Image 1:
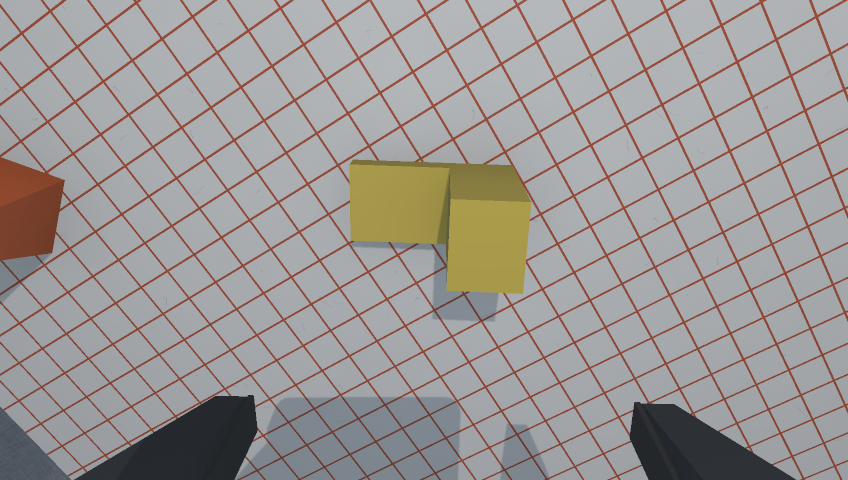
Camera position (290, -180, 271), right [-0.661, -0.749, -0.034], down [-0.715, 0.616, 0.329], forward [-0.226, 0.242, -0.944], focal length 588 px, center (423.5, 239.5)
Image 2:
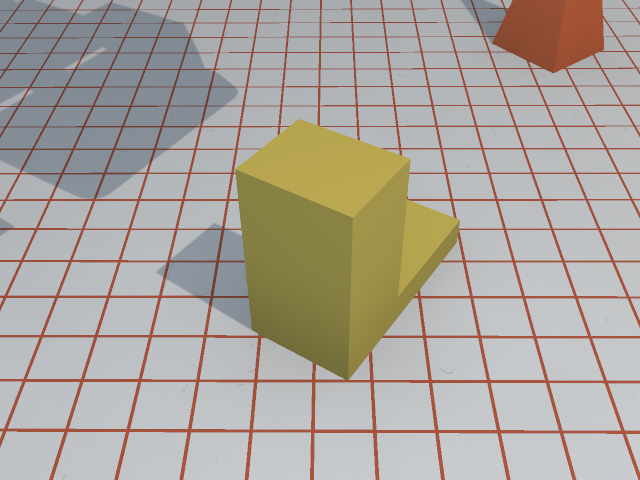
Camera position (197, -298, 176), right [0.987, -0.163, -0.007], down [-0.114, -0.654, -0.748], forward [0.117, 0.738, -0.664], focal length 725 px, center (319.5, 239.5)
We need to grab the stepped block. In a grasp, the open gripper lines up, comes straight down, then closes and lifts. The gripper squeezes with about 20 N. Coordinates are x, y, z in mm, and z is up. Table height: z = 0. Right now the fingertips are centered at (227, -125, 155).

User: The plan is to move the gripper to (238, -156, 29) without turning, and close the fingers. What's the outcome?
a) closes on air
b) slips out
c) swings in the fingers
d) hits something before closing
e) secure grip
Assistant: e
